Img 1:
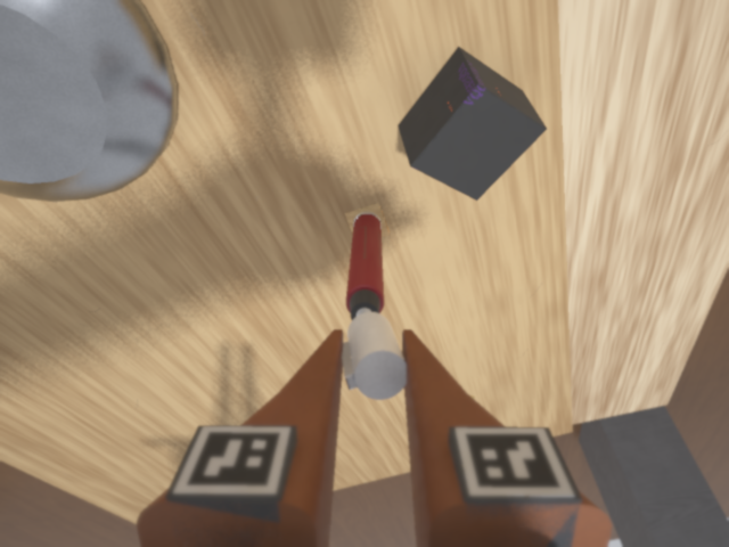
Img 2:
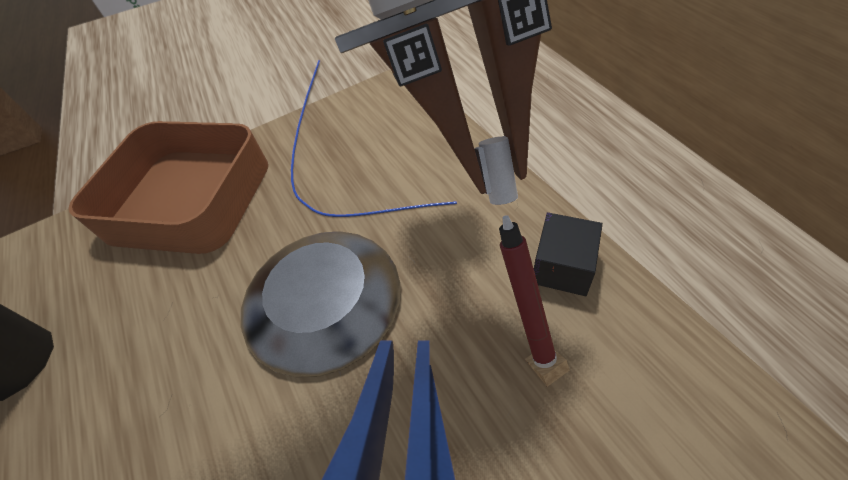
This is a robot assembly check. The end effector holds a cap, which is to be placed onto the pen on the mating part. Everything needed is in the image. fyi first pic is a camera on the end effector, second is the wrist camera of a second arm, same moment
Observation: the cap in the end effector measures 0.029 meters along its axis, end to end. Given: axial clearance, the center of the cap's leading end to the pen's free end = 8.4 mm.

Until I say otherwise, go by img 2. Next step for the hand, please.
Swing the cap's back end 5 deg to the left and 9 deg toward the viewer, pivoting on its leading end. Move the cap 1 mm to the left and 2 mm toward the viewer. Then guide it straight on.
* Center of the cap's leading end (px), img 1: [369, 332]
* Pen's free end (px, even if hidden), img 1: [364, 323]
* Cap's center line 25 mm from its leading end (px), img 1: [379, 368]
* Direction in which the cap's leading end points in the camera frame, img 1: [-0.09, -0.26, 0.96]
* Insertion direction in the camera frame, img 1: [0.01, -0.40, 0.92]
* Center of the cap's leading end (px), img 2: [504, 199]
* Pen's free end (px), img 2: [505, 217]
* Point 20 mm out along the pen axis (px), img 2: [495, 180]
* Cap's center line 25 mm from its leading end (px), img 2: [494, 148]
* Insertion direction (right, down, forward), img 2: [0.31, 0.82, 0.48]
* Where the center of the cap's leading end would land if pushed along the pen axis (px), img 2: [508, 214]
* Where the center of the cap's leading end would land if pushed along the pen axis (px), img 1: [369, 319]
